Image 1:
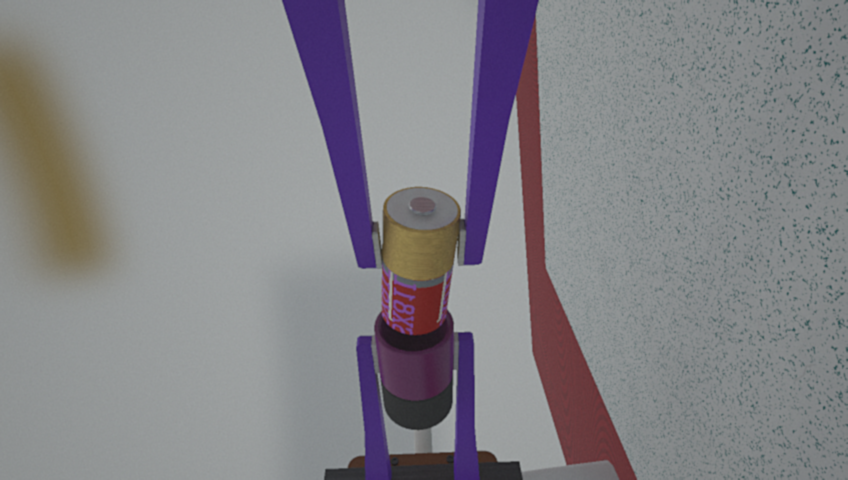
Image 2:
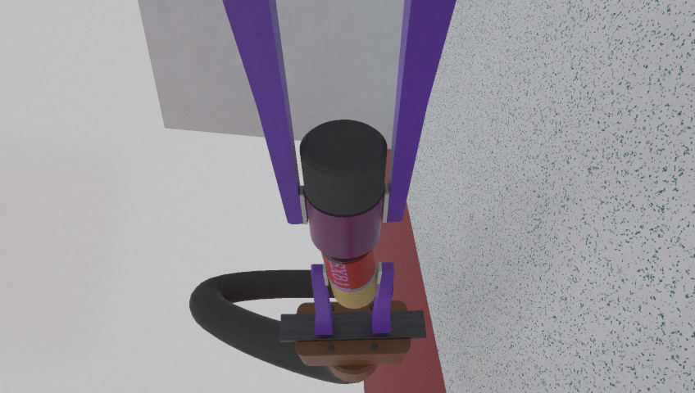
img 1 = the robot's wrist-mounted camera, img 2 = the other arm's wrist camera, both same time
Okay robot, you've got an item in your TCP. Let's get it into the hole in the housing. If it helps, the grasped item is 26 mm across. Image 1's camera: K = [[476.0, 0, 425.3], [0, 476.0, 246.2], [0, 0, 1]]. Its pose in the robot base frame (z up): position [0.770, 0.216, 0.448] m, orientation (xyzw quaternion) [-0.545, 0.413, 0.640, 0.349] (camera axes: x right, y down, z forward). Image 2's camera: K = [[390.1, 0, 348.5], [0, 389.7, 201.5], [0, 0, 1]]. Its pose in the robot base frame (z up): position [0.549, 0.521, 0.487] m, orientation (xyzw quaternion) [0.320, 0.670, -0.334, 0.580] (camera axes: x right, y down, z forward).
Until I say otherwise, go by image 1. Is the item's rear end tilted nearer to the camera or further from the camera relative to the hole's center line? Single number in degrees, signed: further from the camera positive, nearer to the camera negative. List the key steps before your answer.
Tip at (414, 309)
50 mm back along its center line: (422, 207)
If it were straight, that would be at (408, 202)
The difference has a component of 5.4 px nearer to the camera
At about 1.59 px/mm, that's 5.4 / 1.59 = 3.4 mm
Its rear end leans asin(3.4 / 50) = 4° that way, so its tip points further from the camera
Final answer: -4

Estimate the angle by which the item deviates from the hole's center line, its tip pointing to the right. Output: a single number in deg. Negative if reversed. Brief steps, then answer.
Tip at (414, 309)
50 mm back along its center line: (422, 207)
If it were straight, that would be at (408, 202)
The difference has a component of 13.6 px to the right
At about 3.01 px/mm, that's 13.6 / 3.01 = 4.5 mm
Its rear end leans asin(4.5 / 50) = 5° that way, so its tip points to the left
Final answer: -5

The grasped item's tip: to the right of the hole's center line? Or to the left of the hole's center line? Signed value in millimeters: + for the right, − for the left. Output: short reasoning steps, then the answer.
Tip at (414, 309), hole at (414, 323)
Gap along the axis ≈ 7.5 mm
Pushed straight in, it lands at (414, 323)
Its miss has a component of 0.7 px to the right
Scale that way ≈ 2.46 px/mm
Offset = 0.7 / 2.46 = 0.3 mm
Final answer: +0.3

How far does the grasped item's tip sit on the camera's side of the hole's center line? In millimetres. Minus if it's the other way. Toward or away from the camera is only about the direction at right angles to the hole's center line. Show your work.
Tip at (414, 309), hole at (414, 323)
Gap along the axis ≈ 7.5 mm
Pushed straight in, it lands at (414, 323)
Its miss has a component of 0.9 px further from the camera
Scale that way ≈ 1.79 px/mm
Offset = 0.9 / 1.79 = 0.5 mm
Final answer: -0.5
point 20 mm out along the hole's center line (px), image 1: (412, 287)
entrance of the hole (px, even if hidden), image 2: (345, 230)
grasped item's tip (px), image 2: (346, 240)
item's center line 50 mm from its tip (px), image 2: (354, 287)
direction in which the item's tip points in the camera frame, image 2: [-0.10, -0.62, -0.78]
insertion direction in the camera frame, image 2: [-0.01, -0.68, -0.73]
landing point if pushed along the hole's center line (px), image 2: (345, 230)
